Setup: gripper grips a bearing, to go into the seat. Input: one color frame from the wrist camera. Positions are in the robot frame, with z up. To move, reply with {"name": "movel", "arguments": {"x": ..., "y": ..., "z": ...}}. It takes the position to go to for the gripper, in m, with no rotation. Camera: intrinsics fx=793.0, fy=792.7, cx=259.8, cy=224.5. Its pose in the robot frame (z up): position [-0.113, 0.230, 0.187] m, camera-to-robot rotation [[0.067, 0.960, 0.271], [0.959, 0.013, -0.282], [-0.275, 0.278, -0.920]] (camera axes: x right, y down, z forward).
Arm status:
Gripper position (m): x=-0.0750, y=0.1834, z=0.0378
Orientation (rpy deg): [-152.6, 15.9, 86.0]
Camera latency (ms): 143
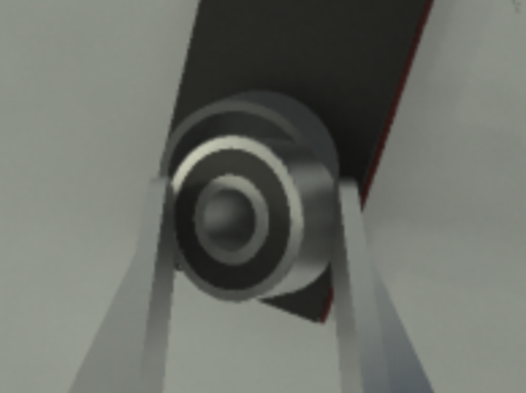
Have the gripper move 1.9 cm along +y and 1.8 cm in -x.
{"name": "movel", "arguments": {"x": -0.0930, "y": 0.2024, "z": 0.0378}}
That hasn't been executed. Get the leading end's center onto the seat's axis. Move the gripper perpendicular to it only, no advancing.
{"name": "movel", "arguments": {"x": -0.0798, "y": 0.1743, "z": 0.0378}}
